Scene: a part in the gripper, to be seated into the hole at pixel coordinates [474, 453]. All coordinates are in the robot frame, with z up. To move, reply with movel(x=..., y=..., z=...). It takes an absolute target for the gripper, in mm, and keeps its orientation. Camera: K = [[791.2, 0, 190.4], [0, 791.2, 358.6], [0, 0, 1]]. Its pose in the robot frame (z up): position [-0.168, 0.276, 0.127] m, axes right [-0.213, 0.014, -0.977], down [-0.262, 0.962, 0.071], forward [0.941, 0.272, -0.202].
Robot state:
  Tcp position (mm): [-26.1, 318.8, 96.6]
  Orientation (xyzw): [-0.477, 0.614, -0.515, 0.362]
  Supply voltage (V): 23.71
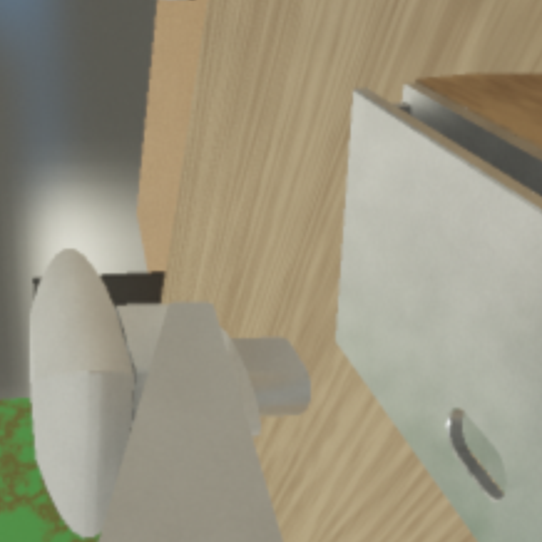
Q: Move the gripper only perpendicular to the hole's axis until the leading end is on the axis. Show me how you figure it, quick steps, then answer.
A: Now at [-26.1, 318.8, 96.6]
Move by [-19.2, 13.6, -0.7]
x: -26.1 - 19.2 = -45.3
y: 318.8 + 13.6 = 332.4
z: 96.6 - 0.7 = 95.9
=> movel(x=-45.3, y=332.4, z=95.9)
